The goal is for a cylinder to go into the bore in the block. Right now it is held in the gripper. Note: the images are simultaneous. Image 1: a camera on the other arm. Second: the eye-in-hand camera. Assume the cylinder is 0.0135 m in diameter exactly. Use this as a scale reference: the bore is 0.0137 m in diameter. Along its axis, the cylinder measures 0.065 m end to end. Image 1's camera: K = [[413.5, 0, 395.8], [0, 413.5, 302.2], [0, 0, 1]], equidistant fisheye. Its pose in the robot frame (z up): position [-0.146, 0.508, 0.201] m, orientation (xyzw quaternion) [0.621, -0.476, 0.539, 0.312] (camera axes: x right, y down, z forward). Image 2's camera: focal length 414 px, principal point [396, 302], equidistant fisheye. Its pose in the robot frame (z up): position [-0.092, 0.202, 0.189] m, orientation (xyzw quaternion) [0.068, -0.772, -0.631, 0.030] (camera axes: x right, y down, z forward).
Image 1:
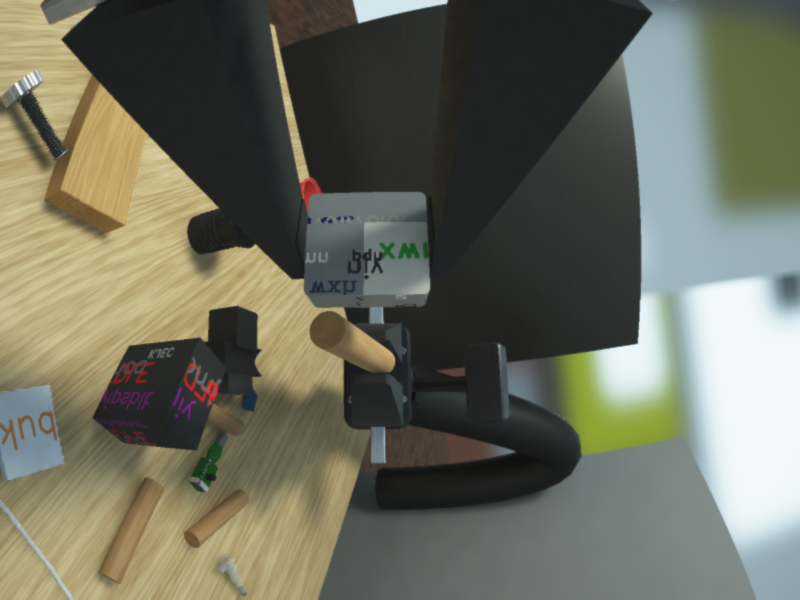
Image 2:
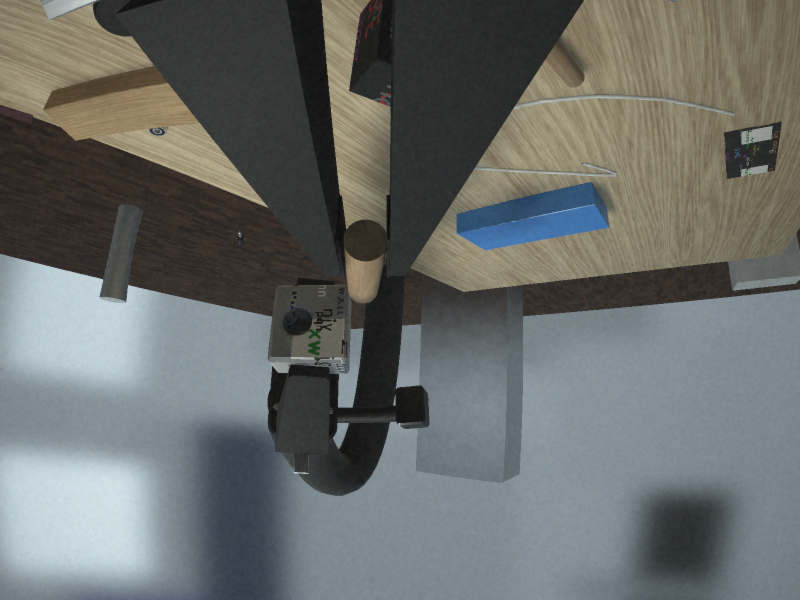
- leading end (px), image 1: [326, 329]
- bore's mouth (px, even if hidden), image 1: [368, 246]
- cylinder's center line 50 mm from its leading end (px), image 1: [372, 356]
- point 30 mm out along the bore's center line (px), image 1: [372, 273]
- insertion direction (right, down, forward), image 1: [0.02, -0.25, -0.97]
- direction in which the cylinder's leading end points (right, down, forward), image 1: [-0.26, -0.30, -0.92]
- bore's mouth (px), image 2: [296, 320]
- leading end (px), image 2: [363, 289]
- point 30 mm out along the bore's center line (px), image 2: [281, 287]
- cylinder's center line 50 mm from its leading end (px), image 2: [364, 255]
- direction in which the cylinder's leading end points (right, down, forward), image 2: [-0.09, 0.19, 0.98]
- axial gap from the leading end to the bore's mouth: 2.0 mm
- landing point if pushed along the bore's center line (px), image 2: [363, 291]
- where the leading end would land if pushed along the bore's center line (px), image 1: [326, 328]
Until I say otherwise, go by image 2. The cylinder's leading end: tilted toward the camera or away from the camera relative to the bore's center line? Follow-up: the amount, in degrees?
away, 16°
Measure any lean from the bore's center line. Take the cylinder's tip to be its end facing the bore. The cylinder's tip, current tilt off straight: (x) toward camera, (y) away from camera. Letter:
y
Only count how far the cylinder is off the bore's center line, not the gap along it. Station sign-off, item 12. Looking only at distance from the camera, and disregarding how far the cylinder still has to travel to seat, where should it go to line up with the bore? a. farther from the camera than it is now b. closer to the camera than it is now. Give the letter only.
b
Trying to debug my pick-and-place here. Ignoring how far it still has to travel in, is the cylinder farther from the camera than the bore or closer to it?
Farther
